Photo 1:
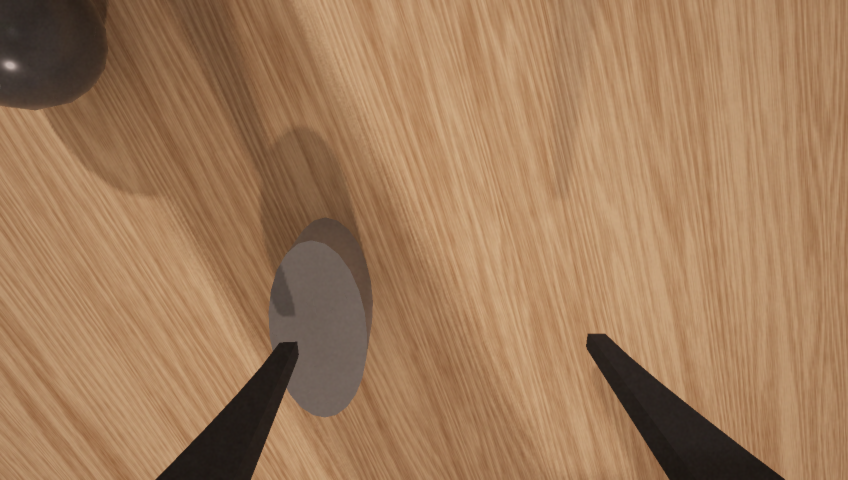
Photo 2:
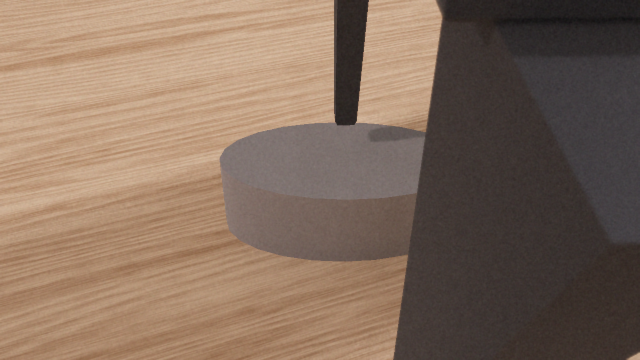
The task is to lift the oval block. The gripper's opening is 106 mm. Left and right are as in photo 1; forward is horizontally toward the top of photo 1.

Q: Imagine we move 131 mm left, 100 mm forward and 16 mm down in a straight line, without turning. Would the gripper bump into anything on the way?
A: No.
